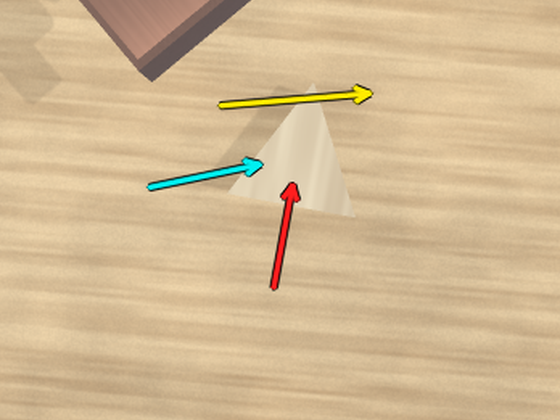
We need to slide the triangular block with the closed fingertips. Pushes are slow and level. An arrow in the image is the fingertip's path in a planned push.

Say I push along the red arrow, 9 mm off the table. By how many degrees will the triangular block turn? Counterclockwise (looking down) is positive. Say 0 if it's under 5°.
0
